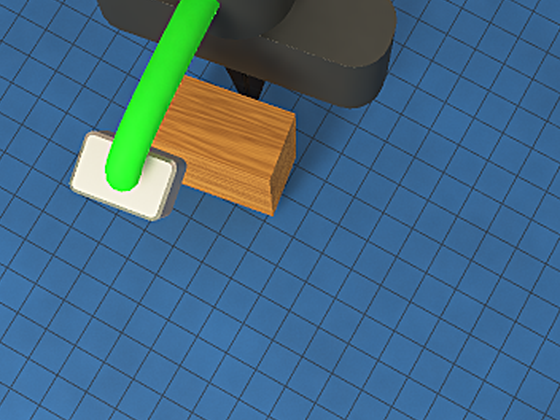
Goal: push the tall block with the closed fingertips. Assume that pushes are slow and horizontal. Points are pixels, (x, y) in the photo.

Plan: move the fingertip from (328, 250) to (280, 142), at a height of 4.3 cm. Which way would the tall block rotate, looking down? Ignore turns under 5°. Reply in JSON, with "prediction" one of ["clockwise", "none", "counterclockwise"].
{"prediction": "counterclockwise"}
